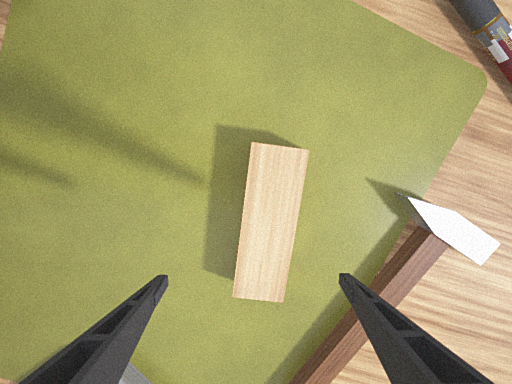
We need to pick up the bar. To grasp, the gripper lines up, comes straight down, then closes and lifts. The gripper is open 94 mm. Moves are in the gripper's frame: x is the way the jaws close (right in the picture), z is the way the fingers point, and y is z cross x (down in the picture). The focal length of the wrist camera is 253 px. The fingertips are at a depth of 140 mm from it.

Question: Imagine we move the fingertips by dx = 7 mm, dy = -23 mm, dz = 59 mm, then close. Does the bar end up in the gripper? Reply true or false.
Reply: true

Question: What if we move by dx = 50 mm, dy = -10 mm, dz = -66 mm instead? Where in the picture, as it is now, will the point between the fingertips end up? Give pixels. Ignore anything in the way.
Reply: [424, 369]

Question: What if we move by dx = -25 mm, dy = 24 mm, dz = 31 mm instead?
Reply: [218, 286]

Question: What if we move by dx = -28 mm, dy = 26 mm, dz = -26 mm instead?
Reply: [195, 359]

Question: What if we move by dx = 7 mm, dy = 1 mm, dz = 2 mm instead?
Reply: [266, 277]
